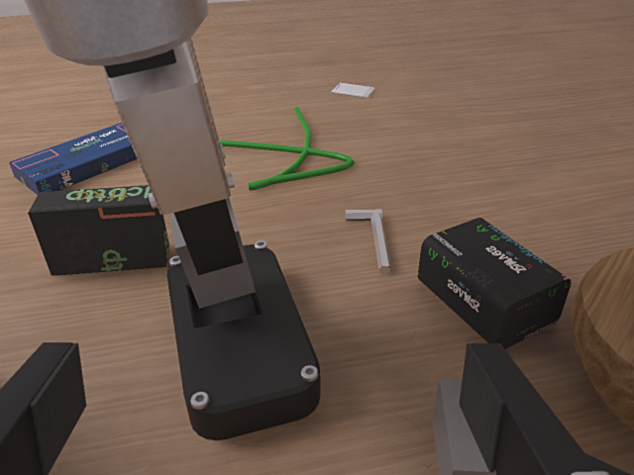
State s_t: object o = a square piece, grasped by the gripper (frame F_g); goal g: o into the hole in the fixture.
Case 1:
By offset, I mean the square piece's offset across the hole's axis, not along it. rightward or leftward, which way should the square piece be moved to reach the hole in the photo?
leftward

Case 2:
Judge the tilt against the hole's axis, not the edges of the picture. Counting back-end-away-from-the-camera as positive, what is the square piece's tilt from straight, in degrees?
-8.2 degrees

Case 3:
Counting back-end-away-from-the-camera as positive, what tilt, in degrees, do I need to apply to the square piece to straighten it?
8.2 degrees

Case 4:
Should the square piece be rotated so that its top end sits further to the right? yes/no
yes
